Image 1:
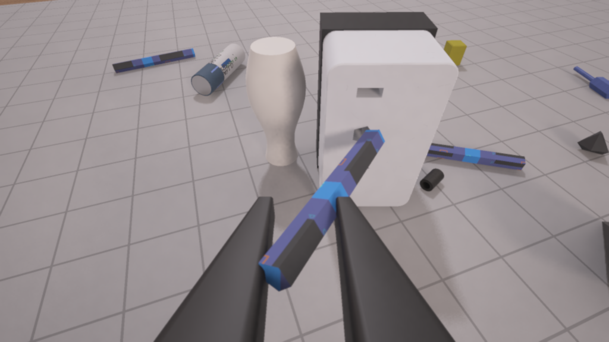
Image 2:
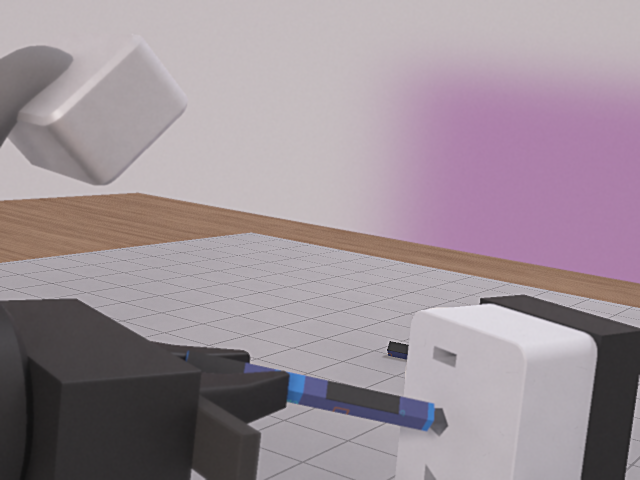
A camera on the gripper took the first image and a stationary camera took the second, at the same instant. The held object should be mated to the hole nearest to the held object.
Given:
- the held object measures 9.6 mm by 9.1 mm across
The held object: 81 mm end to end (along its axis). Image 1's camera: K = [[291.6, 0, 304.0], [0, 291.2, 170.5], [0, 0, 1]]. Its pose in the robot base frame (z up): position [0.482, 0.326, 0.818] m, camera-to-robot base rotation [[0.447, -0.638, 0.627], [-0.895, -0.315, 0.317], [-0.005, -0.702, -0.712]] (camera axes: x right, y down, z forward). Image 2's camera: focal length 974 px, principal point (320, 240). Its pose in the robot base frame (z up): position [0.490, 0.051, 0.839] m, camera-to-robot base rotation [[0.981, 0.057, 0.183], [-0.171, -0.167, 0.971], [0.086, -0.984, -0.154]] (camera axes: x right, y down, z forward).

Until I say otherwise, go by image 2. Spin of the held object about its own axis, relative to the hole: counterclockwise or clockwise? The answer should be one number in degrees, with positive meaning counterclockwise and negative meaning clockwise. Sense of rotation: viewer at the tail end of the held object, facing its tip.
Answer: 0
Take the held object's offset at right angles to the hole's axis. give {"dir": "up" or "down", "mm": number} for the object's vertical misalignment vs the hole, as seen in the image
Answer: {"dir": "up", "mm": 2.0}
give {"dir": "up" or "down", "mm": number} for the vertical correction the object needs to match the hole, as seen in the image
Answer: {"dir": "down", "mm": 2.0}
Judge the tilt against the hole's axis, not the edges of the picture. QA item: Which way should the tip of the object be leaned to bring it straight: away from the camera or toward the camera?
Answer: The tip should be leaned 22° away from the camera.
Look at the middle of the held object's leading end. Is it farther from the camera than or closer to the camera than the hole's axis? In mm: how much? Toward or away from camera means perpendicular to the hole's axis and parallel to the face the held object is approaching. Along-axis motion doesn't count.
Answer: Closer, 4.8 mm
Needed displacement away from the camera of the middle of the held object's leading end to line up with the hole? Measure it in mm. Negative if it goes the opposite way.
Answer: 4.8
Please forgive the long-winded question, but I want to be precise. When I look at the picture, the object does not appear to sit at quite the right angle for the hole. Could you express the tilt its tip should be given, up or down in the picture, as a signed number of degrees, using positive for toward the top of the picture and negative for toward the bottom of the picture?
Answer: +21°
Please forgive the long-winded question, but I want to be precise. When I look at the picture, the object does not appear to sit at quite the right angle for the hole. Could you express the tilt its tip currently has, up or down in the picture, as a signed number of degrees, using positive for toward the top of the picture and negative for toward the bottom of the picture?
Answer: -21°
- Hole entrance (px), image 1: (362, 134)
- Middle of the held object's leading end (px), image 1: (374, 138)
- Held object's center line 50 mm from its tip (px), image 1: (326, 203)
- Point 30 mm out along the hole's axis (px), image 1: (373, 181)
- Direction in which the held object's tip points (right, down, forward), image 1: [0.47, -0.50, 0.73]
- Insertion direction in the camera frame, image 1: [0.00, -0.71, 0.70]
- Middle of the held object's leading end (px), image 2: (429, 416)
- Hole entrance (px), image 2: (437, 420)
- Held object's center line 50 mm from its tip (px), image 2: (281, 384)
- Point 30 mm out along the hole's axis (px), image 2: (368, 433)
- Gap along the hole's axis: 7.4 mm
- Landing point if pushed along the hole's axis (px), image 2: (446, 413)
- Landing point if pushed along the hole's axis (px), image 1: (371, 128)
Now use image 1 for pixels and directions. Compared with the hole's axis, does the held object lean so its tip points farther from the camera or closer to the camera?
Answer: Farther
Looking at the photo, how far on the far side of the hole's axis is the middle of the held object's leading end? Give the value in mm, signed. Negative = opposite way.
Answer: -2.5
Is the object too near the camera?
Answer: Yes
